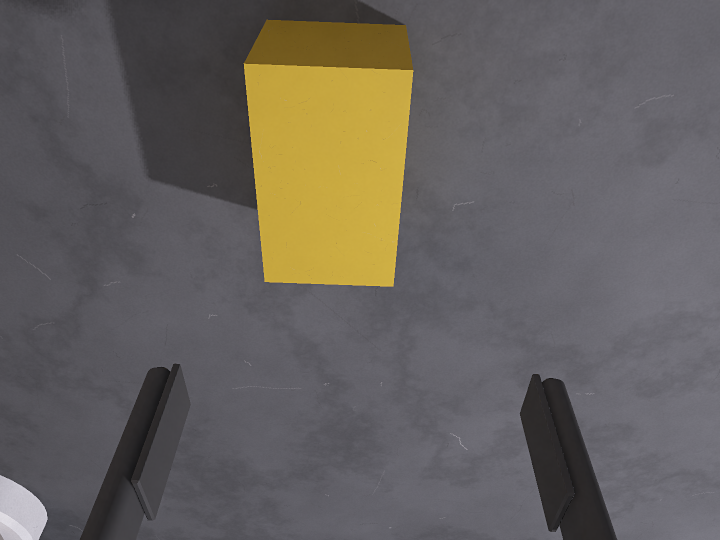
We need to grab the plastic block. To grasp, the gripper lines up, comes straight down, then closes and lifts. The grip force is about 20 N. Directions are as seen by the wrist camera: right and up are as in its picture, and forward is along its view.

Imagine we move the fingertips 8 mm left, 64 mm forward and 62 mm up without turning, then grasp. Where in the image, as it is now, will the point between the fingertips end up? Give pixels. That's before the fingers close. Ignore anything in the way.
[331, 144]

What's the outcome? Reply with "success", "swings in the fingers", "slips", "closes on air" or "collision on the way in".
success

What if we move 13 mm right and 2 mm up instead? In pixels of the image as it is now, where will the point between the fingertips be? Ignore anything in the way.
[422, 379]

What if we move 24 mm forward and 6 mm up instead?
[357, 342]

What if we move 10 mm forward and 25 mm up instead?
[356, 260]

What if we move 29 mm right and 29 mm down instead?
[502, 537]
